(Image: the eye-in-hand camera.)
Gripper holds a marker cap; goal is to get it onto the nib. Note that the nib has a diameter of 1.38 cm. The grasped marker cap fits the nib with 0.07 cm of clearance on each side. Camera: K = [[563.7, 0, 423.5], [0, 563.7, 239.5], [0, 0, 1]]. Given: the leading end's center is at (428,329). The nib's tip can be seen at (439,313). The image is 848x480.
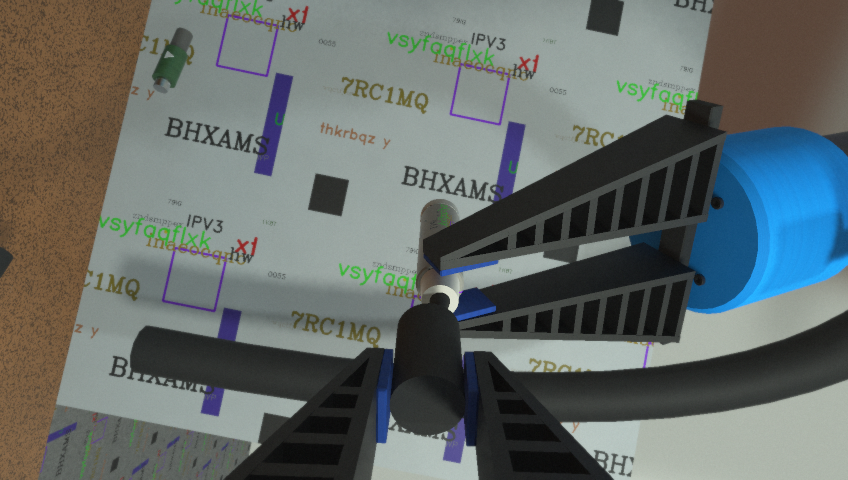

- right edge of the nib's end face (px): (446,313)
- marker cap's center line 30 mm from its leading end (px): (427,395)
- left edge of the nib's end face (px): (433,313)
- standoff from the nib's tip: 9.0 mm
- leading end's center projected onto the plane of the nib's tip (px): (428,313)
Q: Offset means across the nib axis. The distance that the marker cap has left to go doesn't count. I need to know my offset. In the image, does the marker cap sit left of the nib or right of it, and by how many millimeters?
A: Left of it, 3.5 mm
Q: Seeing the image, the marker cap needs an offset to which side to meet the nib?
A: The right
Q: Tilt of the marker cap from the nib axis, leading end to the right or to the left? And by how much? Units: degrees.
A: left, 0.7°
